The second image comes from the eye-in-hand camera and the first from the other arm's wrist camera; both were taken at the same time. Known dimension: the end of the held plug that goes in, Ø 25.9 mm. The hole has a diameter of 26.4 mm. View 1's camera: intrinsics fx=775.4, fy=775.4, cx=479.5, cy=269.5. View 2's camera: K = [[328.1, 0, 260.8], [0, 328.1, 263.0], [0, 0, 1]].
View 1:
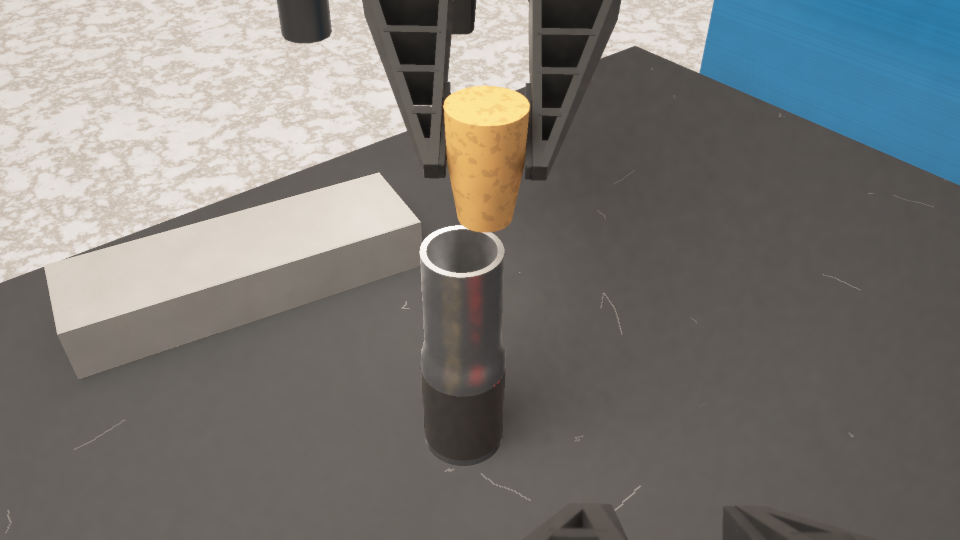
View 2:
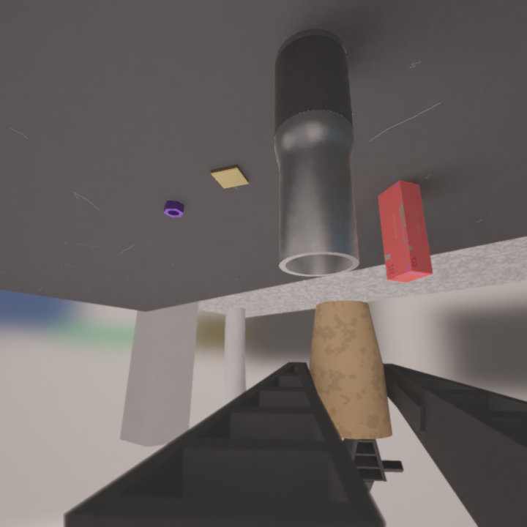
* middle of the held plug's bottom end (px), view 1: (485, 216)
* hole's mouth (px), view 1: (462, 250)
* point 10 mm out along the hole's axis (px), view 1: (461, 228)
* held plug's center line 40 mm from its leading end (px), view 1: (486, 114)
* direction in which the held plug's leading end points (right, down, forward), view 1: [-0.01, 0.77, 0.63]
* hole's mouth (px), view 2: (318, 265)
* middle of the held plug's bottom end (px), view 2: (341, 305)
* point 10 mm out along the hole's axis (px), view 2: (319, 290)
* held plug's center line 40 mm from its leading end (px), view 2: (348, 420)
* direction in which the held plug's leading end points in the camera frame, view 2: [0.02, -0.95, 0.31]
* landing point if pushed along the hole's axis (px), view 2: (339, 266)
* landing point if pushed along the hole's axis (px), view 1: (484, 251)
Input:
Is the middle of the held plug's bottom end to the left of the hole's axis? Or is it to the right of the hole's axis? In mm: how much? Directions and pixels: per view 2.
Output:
right, 8.1 mm
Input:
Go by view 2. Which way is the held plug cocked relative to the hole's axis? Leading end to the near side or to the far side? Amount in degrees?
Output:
0°
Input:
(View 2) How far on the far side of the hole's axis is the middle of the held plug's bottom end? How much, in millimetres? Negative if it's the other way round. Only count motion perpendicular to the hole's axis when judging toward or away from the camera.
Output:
+2.0
